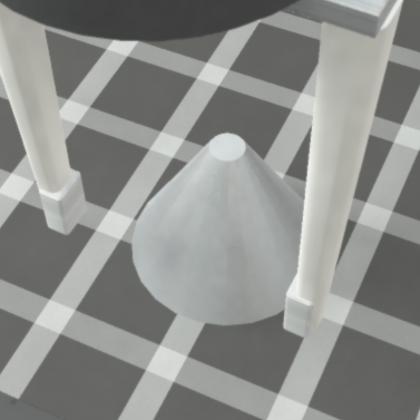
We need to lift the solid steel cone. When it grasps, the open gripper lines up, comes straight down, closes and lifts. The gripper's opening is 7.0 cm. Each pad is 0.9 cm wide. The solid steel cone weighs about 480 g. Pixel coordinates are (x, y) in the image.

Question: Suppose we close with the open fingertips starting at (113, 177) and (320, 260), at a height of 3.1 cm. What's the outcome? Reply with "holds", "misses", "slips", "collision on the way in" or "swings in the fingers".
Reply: slips
